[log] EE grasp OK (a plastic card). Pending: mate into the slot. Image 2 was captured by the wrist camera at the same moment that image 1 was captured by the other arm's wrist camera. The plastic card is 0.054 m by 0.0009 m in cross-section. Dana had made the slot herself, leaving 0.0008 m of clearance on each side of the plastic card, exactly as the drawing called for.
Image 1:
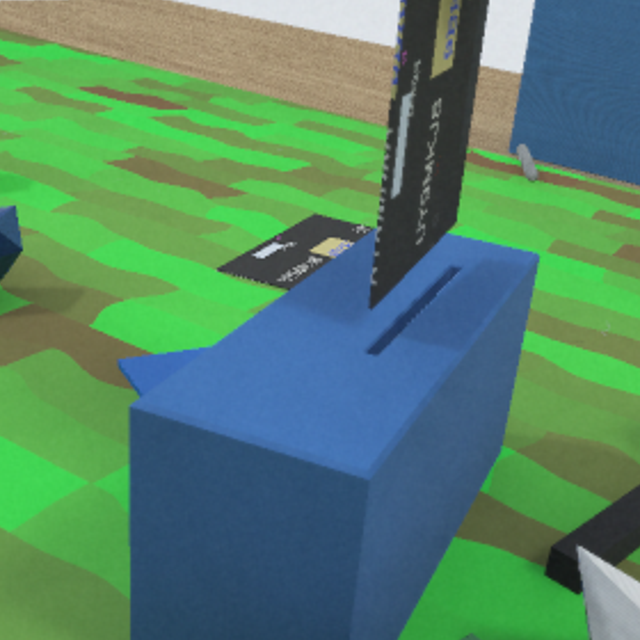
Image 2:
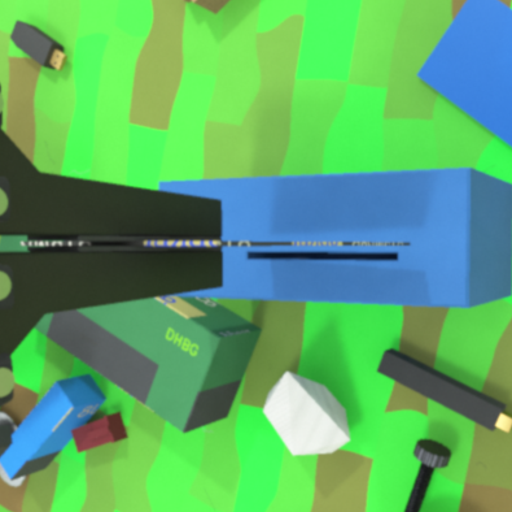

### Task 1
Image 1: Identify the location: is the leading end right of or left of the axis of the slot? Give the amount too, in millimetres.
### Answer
1.6 mm left
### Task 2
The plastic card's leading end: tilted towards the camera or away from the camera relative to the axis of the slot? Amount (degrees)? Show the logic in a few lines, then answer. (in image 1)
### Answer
If it were straight, the plastic card would be seen about 70° from end-on
It's seen about 67° from end-on
Its tail end leans 70 - 67 = 3° towards the camera, so its leading end points away from the camera
Final answer: 3° away
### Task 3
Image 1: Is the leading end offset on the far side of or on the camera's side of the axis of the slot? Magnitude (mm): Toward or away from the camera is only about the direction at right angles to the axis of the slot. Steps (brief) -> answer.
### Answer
Image 1: leading end at (417, 261), slot at (418, 304)
Image 2: leading end at (331, 243), slot at (318, 256)
Let g be the gap along the axis, d the offset away from image 1's camera, and s the offset to the right in image 1
s ≈ -1.6 mm
In image 1 it looks 8.9 mm out along the axis: 0.93 g + 0.38 d = 8.9
In image 2 it looks -4.1 mm out along the axis: 0.48 g - 0.85 d - 0.22 s = -4.1
Solving: g = 6.0 mm, d = 8.6 mm
Final answer: 8.6 mm to the far side
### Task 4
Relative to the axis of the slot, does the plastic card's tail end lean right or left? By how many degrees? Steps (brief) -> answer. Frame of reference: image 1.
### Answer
Leading end at (417, 261)
50 mm back along its center line: (448, 16)
If it were straight, that would be at (451, 14)
The difference has a component of 2.1 px left
At about 5.29 px/mm, that's 2.1 / 5.29 = 0.4 mm
Its tail end leans asin(0.4 / 50) = 0° that way
Final answer: 0°
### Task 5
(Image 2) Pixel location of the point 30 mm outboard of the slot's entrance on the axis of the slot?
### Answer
(267, 257)
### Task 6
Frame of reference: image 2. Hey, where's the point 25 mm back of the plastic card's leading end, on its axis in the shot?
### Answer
(285, 243)
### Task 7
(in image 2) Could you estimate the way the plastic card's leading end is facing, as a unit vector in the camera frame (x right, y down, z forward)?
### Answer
[0.45, -0.07, 0.89]
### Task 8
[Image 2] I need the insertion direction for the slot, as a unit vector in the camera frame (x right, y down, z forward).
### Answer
[0.40, -0.06, 0.92]
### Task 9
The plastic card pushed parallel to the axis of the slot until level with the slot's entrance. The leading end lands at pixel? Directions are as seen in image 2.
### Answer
(340, 243)
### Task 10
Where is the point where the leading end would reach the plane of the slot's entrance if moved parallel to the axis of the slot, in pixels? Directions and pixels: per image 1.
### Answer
(413, 288)
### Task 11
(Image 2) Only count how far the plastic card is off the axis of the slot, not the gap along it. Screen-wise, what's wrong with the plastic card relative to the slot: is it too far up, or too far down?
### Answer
It's too far up on the screen.
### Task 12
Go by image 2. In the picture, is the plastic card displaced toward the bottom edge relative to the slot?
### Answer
No
